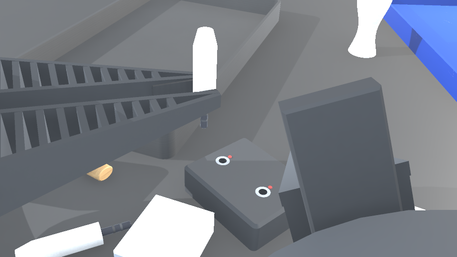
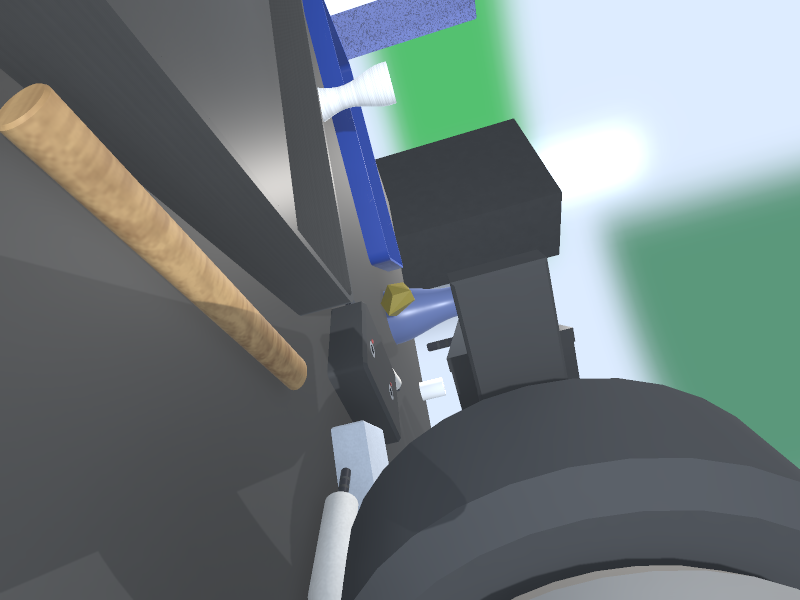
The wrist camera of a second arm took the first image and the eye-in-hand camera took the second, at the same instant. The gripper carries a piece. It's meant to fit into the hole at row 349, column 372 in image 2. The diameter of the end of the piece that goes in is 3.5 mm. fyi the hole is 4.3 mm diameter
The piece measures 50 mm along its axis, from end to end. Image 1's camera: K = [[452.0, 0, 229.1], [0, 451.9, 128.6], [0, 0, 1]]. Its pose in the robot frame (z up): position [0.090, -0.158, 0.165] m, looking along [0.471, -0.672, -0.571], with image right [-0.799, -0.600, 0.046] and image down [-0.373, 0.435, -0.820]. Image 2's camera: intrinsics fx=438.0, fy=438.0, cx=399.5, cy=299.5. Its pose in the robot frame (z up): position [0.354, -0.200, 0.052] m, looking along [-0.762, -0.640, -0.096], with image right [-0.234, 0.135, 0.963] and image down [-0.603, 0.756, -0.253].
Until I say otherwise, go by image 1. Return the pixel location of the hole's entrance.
(222, 160)
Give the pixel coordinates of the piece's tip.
(203, 127)
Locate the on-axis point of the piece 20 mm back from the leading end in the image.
(204, 91)
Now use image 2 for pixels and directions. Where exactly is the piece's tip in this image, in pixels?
(427, 347)
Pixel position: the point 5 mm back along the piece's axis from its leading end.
(439, 344)
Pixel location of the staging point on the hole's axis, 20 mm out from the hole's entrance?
(416, 338)
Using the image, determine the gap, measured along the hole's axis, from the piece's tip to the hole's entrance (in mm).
24 mm
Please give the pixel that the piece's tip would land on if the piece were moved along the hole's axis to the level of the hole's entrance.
(371, 361)
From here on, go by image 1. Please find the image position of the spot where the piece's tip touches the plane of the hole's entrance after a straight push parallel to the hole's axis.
(203, 165)
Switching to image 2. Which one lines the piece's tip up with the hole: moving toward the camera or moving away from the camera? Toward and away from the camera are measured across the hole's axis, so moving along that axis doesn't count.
away
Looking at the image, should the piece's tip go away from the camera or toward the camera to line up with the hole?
away
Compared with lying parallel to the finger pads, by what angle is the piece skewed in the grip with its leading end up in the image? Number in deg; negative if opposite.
0
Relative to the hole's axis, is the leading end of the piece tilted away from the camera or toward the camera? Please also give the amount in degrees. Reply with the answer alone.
0°
